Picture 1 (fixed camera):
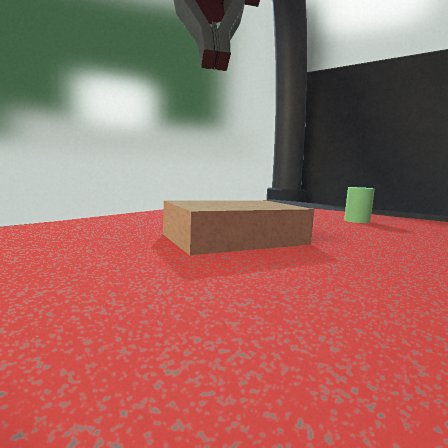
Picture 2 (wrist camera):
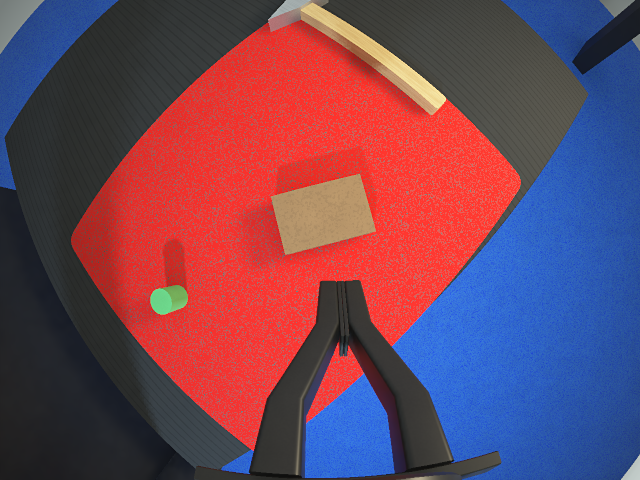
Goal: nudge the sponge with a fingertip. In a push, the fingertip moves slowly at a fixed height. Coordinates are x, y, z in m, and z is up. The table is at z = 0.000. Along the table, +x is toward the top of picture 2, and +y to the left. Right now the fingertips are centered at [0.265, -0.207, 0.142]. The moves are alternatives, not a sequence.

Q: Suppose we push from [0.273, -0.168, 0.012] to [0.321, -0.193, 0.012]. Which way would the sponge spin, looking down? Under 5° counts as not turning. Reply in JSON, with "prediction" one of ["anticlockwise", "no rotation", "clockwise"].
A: {"prediction": "clockwise"}

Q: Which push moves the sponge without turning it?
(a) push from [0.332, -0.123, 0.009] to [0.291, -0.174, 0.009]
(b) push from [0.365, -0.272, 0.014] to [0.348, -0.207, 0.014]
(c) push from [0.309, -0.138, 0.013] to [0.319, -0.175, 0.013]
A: (c)

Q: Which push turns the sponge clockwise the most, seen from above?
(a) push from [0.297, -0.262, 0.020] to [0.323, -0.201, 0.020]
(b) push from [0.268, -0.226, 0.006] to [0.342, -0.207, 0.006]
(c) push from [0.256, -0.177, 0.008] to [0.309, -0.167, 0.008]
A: (c)

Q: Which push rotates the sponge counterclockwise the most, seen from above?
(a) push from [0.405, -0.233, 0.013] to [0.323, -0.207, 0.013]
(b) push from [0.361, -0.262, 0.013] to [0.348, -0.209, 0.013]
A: (b)
